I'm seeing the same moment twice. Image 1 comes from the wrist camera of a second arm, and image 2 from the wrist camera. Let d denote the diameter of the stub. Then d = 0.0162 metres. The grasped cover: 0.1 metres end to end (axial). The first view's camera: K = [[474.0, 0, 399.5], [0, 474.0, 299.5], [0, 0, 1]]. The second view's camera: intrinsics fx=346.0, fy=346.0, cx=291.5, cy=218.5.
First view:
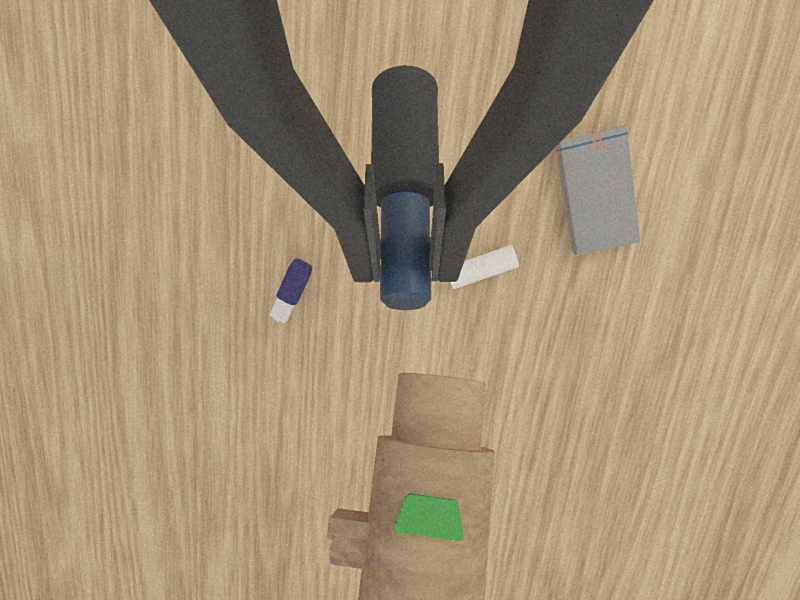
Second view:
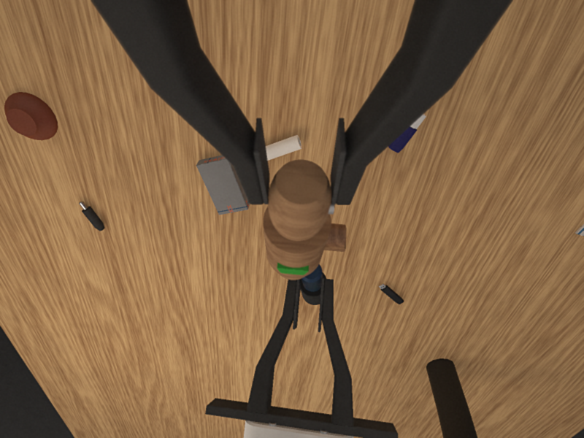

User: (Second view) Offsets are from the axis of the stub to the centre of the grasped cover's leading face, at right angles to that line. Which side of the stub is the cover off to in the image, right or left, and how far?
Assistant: Left, 11 mm
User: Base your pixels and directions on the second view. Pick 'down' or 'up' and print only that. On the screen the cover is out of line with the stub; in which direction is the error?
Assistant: up
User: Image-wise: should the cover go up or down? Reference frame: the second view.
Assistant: Down
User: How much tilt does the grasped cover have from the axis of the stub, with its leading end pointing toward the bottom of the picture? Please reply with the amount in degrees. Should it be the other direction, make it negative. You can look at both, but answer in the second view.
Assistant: +2.2
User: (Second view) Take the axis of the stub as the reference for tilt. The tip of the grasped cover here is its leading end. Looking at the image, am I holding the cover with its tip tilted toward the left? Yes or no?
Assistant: Yes
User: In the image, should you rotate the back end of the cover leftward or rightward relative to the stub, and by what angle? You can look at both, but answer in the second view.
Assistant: Leftward, 7.1°
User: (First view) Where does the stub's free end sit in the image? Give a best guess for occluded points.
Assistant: [405, 305]
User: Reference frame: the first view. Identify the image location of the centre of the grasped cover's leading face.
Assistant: [441, 378]
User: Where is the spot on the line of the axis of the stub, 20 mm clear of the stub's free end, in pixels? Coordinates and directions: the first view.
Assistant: [406, 369]
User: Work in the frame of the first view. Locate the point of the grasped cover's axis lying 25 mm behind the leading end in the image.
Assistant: [433, 465]
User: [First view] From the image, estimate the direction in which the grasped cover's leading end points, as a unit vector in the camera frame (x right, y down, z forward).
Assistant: [0.12, -0.97, 0.21]
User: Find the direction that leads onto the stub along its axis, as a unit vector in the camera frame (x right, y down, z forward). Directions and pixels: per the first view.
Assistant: [0.00, -0.96, 0.26]
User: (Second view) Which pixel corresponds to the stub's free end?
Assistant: [310, 270]
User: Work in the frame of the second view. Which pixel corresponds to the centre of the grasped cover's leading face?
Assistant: [293, 260]
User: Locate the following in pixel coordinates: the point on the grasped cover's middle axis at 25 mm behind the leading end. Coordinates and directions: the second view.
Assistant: [294, 247]
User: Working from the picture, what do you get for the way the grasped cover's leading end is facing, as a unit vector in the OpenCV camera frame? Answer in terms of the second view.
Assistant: [-0.03, 0.42, 0.91]
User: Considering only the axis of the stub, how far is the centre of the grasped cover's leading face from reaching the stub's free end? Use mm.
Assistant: 23 mm
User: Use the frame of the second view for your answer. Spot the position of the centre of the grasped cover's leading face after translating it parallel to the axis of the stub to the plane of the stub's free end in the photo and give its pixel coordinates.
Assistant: [296, 269]
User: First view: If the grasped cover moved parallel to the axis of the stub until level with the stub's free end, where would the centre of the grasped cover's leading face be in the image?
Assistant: [439, 305]
